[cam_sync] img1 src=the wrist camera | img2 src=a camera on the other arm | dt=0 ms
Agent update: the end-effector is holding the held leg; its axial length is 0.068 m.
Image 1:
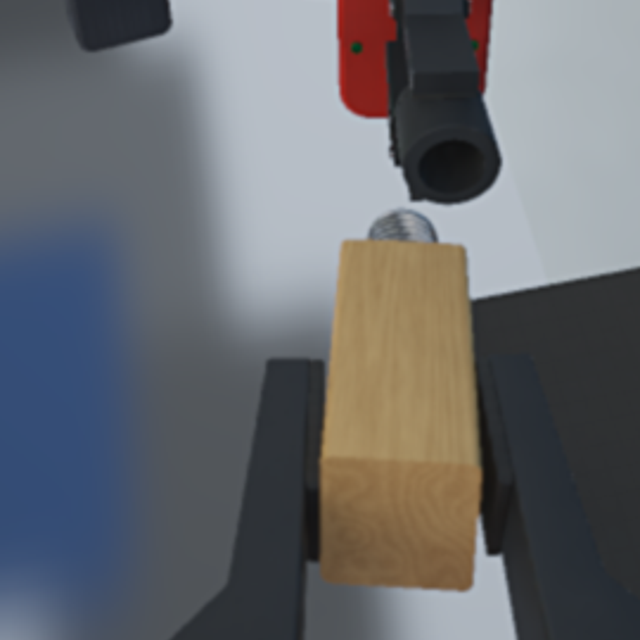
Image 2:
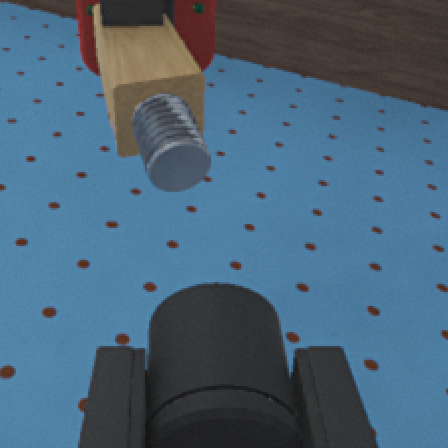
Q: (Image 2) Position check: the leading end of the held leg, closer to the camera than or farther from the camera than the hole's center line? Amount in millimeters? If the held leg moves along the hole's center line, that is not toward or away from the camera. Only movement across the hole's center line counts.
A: 15.7 mm closer
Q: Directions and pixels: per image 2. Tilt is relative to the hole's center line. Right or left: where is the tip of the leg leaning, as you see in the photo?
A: right
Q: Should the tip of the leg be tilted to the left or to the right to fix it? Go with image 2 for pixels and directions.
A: The tip should be tilted to the left.
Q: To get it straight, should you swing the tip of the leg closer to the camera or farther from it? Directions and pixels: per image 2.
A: closer
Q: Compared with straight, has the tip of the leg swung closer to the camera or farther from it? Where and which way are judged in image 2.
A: farther
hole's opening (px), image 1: (452, 167)
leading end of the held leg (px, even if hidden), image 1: (402, 240)
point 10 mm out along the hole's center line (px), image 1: (457, 193)
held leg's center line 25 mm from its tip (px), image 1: (401, 312)
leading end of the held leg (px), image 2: (180, 168)
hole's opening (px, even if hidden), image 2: (214, 328)
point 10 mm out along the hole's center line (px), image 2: (211, 289)
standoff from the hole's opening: 31.7 mm
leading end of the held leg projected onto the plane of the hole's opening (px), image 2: (182, 272)
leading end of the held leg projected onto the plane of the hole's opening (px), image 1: (392, 148)
